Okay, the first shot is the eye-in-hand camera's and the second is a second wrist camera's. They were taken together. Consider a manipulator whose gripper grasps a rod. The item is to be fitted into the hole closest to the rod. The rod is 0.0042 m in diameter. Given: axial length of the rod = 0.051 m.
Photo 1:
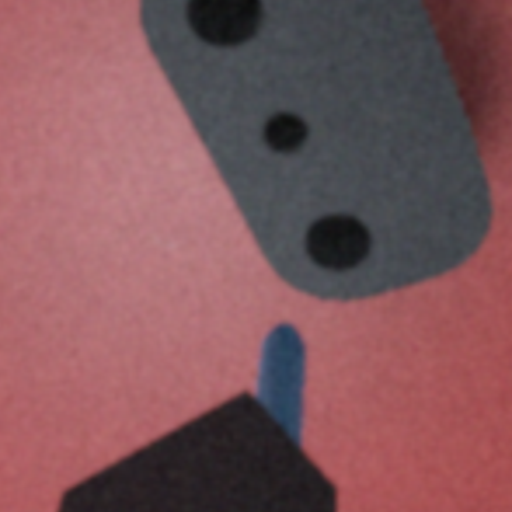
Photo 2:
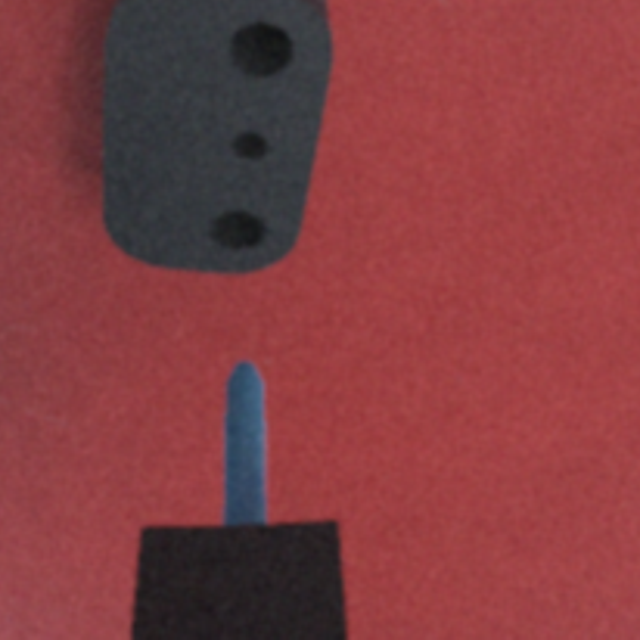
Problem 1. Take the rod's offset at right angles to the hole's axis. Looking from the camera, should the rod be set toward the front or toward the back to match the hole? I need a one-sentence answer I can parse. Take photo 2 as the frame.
It should be set toward the back.

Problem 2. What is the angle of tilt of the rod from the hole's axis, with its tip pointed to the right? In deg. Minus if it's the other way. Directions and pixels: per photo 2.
0

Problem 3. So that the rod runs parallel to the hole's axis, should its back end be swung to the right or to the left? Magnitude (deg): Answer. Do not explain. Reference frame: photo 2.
0°
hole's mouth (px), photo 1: [285, 132]
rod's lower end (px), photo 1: [284, 332]
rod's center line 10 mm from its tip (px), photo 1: [279, 400]
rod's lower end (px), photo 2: [244, 367]
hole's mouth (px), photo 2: [248, 148]
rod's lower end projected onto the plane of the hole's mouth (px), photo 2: [246, 138]
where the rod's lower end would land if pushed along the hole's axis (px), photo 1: [293, 143]

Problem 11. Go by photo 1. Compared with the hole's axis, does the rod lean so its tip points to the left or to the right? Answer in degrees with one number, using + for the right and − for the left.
+1
